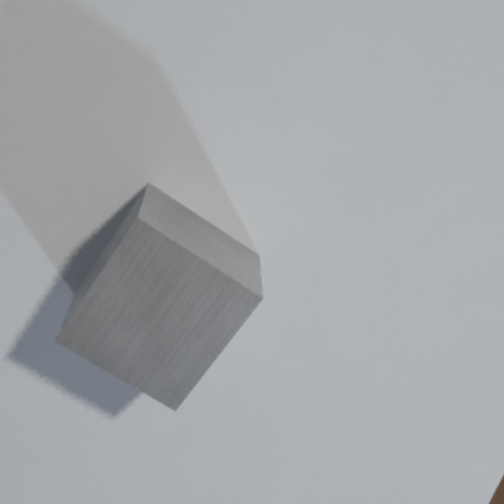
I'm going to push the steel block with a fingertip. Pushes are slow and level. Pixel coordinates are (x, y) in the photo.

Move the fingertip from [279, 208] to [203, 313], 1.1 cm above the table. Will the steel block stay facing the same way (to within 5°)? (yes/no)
no
